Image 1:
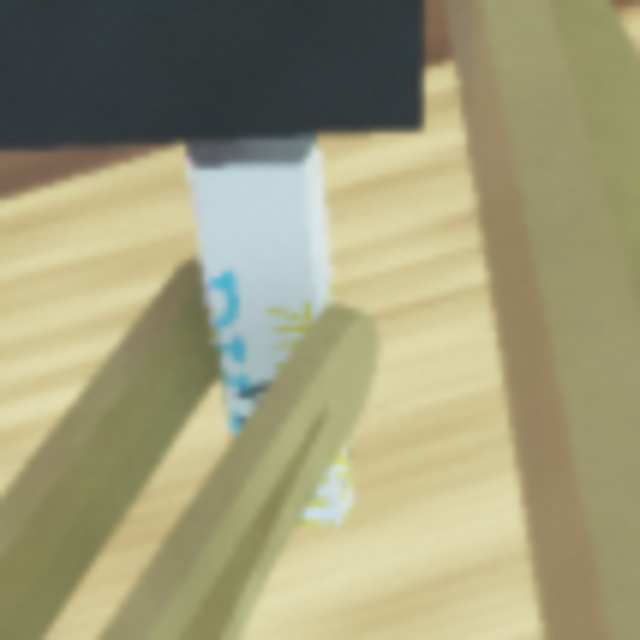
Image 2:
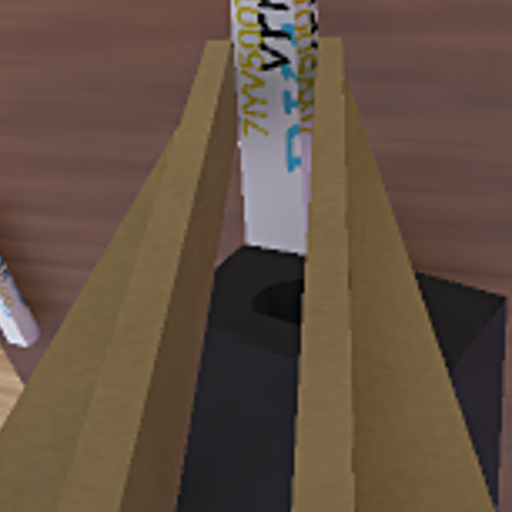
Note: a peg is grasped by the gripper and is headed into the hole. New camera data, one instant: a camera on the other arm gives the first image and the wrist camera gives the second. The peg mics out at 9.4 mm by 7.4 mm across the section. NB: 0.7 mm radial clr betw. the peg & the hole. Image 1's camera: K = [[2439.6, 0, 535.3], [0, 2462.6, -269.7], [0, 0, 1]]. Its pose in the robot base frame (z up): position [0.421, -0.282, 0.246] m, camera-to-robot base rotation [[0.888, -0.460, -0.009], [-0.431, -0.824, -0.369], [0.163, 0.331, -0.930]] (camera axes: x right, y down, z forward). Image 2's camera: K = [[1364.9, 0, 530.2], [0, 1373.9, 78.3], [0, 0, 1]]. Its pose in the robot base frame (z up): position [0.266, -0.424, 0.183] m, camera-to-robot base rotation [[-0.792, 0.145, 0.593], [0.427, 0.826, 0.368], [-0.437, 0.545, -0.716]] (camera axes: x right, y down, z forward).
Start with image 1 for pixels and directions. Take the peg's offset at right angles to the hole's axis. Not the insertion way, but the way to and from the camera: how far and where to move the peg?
1.1 mm closer to the camera

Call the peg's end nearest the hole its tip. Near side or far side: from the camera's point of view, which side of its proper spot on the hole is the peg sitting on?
Far side

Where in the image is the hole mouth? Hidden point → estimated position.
(223,62)

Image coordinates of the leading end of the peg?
(251,139)

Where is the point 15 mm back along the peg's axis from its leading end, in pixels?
(269,286)

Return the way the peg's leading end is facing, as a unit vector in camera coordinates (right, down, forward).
[-0.02, -0.82, -0.57]

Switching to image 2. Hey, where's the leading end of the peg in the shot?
(286,239)

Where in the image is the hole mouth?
(295,305)

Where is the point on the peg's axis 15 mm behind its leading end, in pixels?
(280,122)

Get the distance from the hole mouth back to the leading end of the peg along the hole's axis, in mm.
8.1

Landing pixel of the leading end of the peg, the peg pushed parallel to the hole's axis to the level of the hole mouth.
(288,296)

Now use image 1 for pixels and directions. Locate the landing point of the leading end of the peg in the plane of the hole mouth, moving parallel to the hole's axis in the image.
(247,50)

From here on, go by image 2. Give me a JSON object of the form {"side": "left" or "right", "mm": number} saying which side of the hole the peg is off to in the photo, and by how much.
{"side": "left", "mm": 0.8}

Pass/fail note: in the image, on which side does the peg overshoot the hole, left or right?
Left

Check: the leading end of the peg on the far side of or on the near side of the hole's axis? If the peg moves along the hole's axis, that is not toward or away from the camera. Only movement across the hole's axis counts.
Far side

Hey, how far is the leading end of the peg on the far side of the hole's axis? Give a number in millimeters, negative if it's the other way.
1.9
